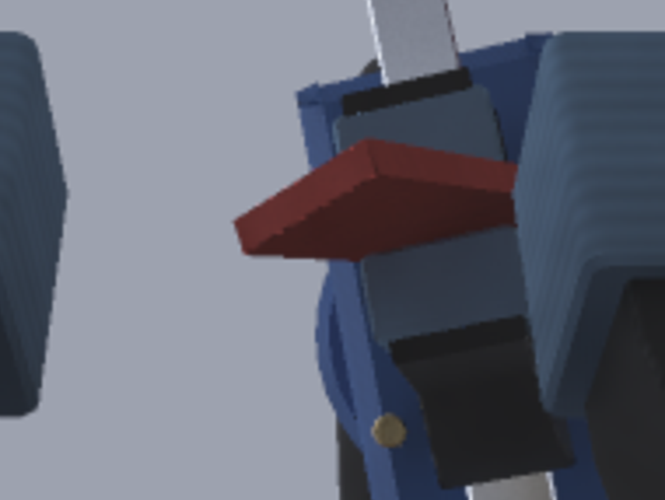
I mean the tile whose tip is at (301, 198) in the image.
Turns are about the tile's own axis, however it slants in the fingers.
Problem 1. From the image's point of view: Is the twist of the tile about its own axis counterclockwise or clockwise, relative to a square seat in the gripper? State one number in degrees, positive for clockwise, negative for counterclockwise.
-10
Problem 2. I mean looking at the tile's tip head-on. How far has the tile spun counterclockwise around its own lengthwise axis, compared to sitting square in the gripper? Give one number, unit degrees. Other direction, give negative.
10
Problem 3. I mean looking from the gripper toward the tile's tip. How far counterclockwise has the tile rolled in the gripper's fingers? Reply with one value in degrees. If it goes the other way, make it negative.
-10
